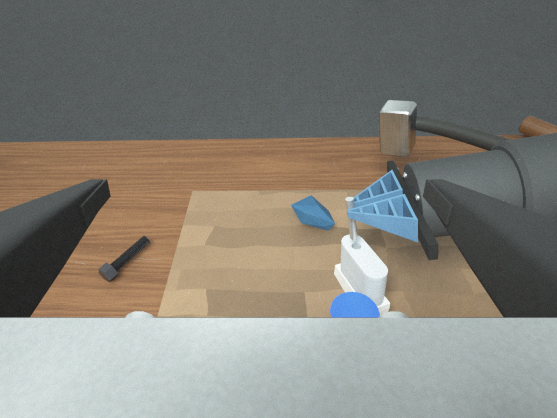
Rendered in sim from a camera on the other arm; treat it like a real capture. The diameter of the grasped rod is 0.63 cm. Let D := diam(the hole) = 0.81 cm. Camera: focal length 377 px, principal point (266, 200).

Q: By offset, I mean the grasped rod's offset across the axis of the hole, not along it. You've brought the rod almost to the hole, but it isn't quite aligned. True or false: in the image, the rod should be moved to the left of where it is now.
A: False
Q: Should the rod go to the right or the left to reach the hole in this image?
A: The right
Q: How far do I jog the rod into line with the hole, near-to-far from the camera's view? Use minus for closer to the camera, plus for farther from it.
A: +4.9 mm
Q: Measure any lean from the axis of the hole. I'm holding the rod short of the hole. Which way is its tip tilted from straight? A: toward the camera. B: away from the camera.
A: A
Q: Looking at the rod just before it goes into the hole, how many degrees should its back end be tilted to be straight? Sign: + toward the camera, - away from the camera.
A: +4°
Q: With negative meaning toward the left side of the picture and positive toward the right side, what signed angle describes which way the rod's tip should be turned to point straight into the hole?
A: -8°
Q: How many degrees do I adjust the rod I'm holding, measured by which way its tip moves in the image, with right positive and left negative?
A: -8°
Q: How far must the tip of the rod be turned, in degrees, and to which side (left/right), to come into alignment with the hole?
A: 8 degrees, left
